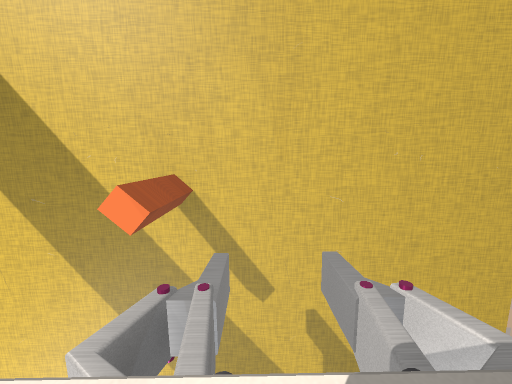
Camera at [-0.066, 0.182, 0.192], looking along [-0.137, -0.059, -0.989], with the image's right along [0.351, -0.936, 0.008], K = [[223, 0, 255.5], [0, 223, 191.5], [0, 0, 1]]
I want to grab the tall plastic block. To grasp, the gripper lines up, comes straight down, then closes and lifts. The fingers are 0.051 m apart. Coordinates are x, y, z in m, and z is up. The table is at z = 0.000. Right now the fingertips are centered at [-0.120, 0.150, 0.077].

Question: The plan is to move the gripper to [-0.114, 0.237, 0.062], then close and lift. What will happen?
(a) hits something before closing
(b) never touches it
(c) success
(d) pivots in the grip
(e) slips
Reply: c

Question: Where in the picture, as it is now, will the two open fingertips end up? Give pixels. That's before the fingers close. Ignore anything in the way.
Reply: [96, 204] and [182, 202]
